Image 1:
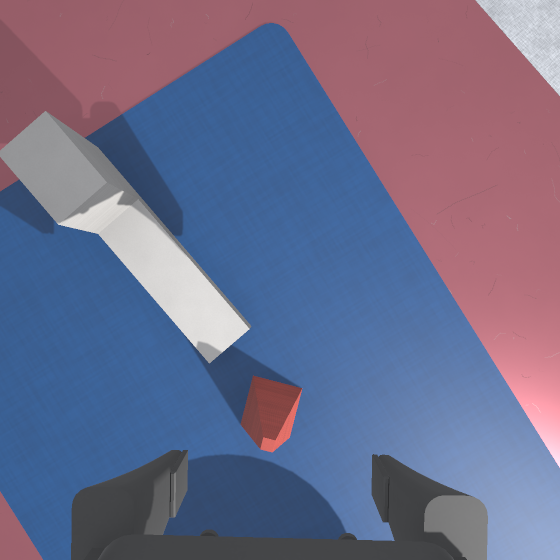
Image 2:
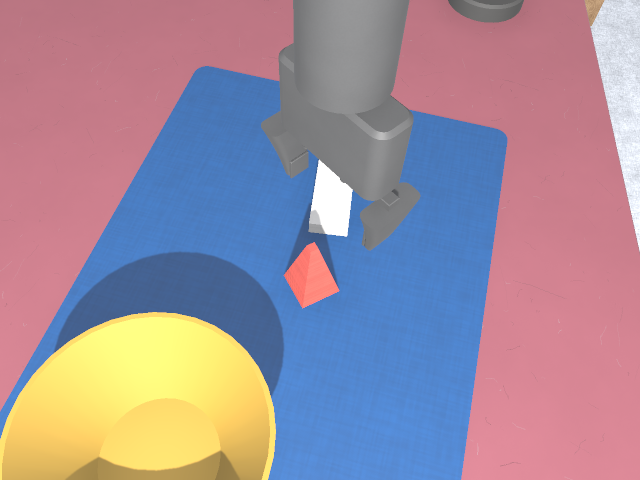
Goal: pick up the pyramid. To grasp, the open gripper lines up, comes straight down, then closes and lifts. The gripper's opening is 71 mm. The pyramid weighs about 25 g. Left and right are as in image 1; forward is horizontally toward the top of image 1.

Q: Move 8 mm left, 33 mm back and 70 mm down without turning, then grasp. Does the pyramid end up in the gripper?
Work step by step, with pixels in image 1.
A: Open fingertips: (205, 463) and (329, 466)
Their height above the table: 38 mm
Way in: clear.
Between the pads: nothing. They close 3 mm to the side of it.
Answer: No.
